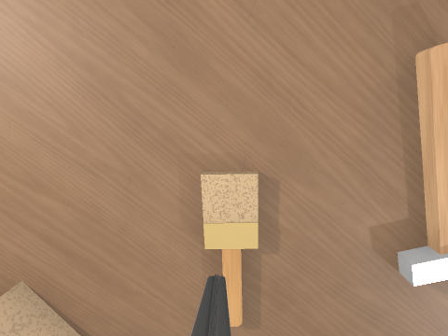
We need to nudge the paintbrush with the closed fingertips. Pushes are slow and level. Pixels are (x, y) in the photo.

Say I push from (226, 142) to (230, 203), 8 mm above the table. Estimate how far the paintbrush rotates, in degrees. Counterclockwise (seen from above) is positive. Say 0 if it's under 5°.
0
